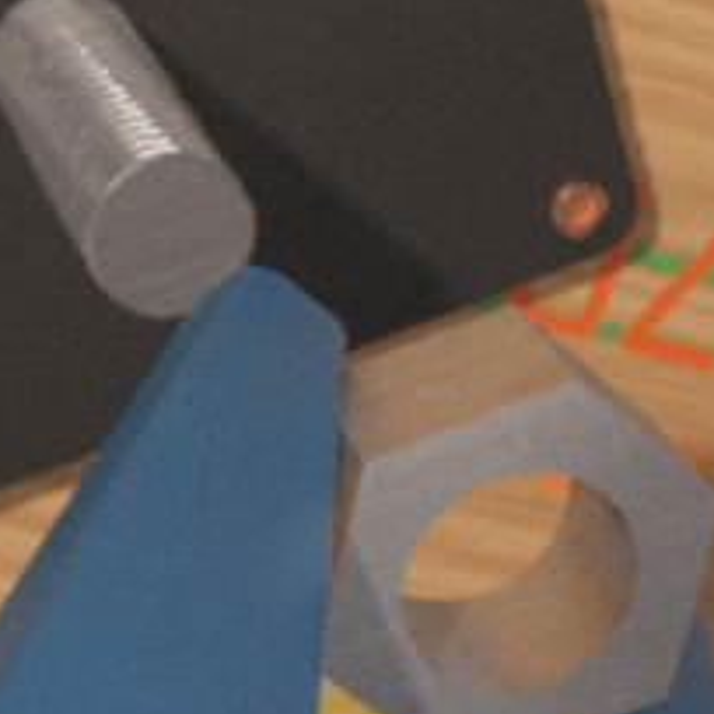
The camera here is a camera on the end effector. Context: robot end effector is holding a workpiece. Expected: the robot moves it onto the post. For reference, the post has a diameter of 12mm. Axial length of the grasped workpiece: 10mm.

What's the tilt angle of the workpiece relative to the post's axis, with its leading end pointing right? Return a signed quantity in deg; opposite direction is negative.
0
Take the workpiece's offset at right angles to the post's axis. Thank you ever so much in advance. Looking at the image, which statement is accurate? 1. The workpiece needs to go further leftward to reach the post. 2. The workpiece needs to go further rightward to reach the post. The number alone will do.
1
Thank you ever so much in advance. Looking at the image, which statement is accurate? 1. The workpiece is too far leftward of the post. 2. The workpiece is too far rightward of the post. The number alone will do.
2
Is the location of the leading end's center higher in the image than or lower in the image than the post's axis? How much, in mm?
2.8 mm higher
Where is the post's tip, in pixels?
[171, 237]
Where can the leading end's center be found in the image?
[459, 496]
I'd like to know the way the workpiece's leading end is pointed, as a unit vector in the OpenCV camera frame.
[-0.27, -0.41, 0.87]
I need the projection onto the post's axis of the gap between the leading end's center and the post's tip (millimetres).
47.5
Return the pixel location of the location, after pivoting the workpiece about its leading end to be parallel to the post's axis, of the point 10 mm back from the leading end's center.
[519, 582]
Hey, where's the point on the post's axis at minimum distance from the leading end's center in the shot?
[365, 555]
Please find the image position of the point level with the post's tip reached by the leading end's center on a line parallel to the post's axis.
[245, 191]
